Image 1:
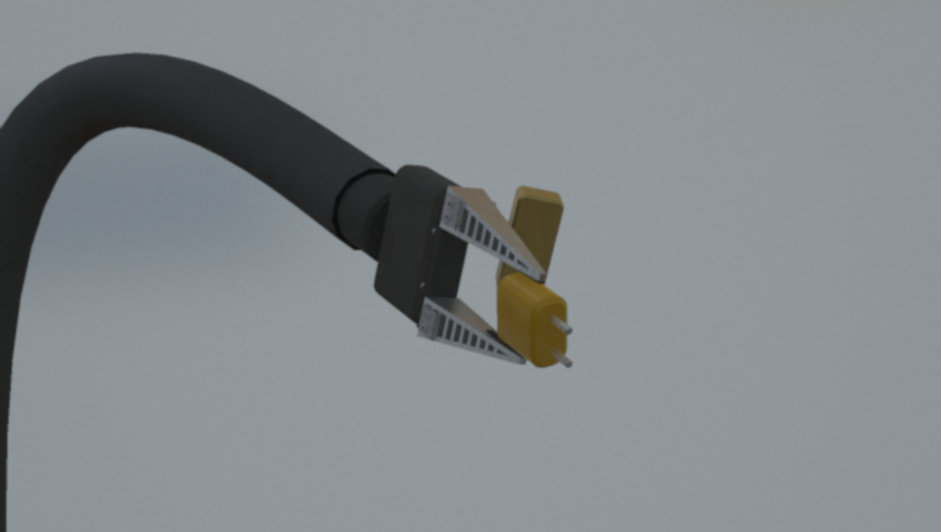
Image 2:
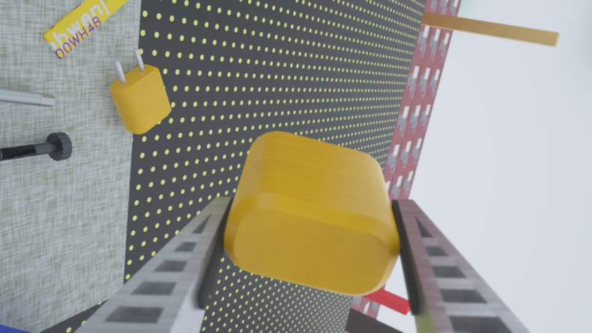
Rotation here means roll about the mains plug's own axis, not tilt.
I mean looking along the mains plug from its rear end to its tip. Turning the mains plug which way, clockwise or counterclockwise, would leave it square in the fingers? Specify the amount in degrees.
Counterclockwise, 16°
